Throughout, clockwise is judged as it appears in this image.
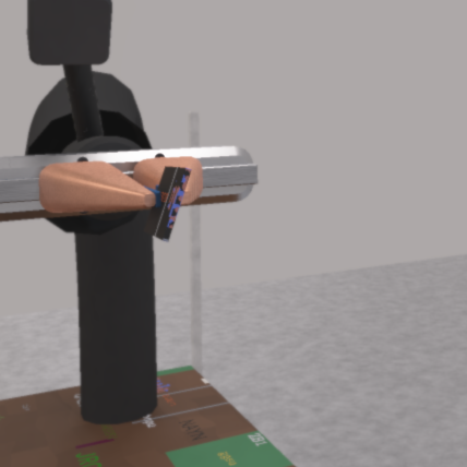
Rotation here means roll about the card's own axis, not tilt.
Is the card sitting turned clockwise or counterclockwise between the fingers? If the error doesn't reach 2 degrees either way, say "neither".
clockwise
